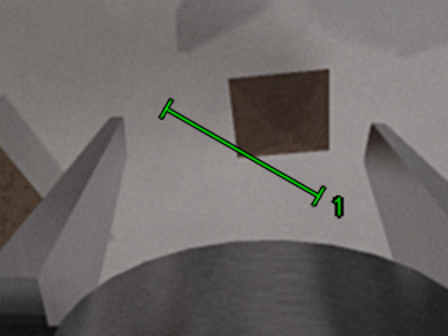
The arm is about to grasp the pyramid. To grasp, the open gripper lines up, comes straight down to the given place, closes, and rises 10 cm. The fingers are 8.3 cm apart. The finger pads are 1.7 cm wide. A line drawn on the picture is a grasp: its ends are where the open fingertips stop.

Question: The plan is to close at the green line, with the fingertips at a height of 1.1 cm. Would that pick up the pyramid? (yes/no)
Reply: no
